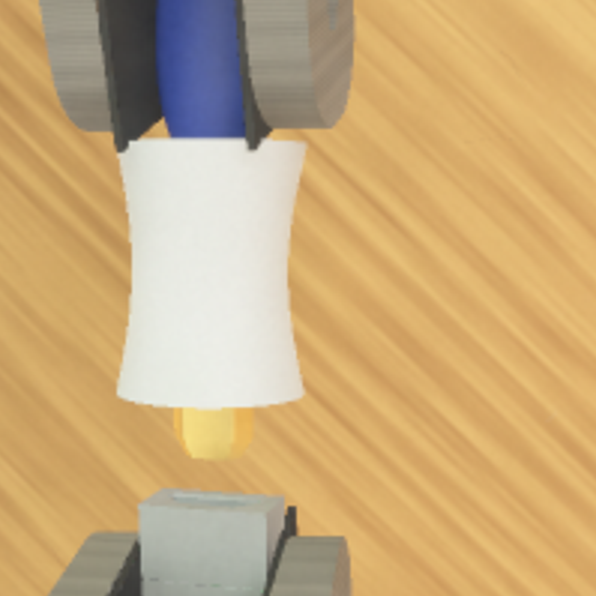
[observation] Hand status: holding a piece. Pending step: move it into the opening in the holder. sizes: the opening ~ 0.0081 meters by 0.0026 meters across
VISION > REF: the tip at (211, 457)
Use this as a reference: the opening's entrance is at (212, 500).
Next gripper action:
It's lined up and straight, so guide it straight in.
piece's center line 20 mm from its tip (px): (210, 222)
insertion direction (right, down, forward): [-0.03, 0.99, 0.15]
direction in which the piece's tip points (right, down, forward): [-0.03, 0.99, 0.15]
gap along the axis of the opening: 3.8 mm
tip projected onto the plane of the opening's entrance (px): (212, 500)
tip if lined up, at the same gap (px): (211, 457)
